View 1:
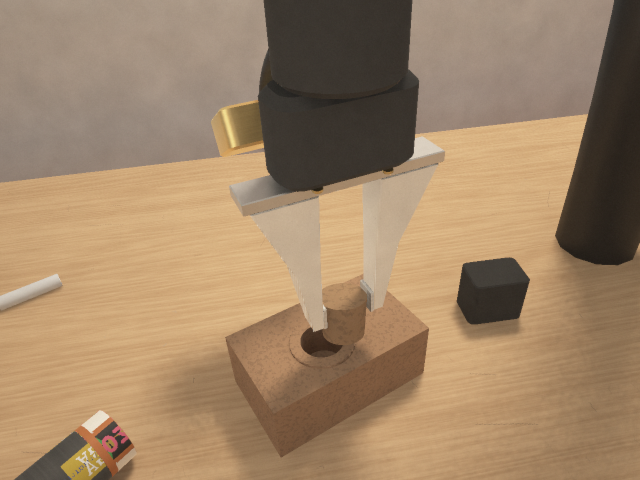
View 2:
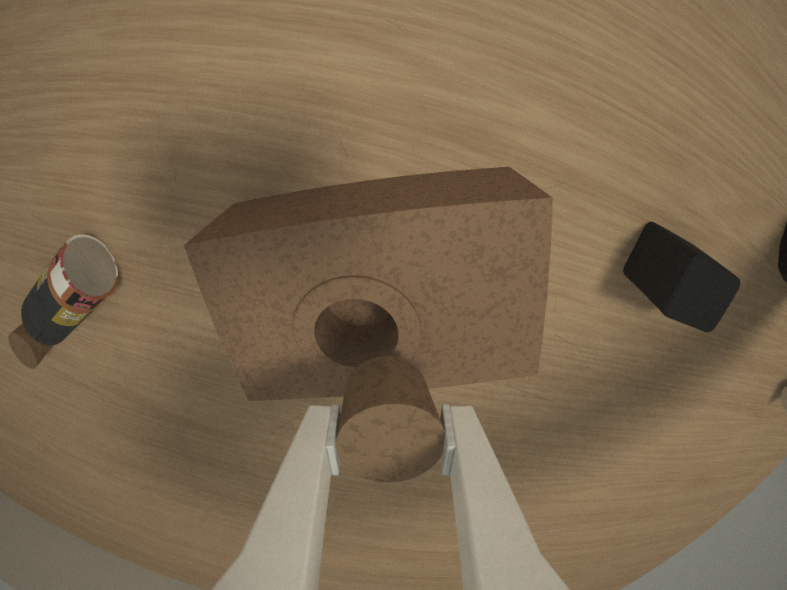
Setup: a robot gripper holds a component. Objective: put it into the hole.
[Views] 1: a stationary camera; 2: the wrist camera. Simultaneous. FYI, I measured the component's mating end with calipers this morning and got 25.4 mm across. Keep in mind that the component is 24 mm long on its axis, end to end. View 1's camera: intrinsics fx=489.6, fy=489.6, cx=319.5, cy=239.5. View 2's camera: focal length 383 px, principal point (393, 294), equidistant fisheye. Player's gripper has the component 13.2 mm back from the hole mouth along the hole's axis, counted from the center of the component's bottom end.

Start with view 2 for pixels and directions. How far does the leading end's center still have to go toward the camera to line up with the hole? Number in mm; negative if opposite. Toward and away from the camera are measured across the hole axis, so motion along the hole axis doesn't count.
+9.9

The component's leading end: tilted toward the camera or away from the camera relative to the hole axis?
Away

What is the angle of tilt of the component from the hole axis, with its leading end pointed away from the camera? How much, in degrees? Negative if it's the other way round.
+9.4

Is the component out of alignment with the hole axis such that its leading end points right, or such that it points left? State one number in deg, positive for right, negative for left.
-3.2

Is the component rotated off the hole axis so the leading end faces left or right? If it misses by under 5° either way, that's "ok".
ok
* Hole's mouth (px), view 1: (322, 340)
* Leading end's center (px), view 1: (343, 331)
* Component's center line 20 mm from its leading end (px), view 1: (342, 302)
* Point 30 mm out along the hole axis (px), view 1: (319, 303)
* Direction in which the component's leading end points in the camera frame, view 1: [0.05, 0.89, 0.45]
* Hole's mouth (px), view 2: (356, 335)
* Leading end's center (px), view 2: (385, 390)
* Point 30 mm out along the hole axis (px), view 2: (347, 406)
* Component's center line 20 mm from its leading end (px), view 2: (390, 435)
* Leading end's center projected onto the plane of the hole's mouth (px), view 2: (386, 362)
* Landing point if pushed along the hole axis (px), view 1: (343, 347)
